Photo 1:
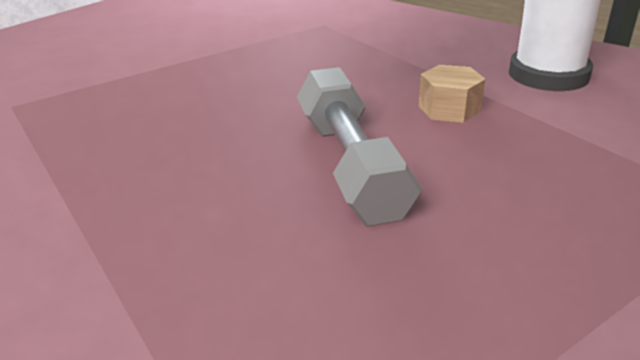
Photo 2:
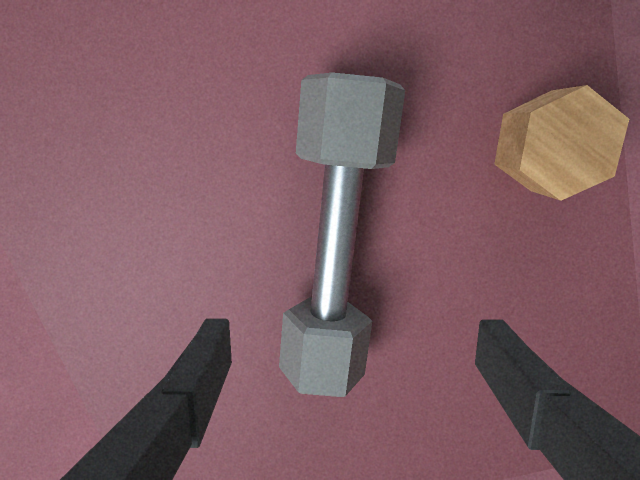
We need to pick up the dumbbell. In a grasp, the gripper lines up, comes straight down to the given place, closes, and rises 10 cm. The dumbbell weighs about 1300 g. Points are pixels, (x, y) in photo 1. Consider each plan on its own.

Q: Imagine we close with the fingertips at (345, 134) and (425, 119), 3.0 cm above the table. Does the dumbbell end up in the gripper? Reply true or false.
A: false

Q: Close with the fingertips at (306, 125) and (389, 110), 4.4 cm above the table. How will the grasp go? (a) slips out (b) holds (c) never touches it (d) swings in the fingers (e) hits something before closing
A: c

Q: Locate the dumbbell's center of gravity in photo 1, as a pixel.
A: (351, 136)
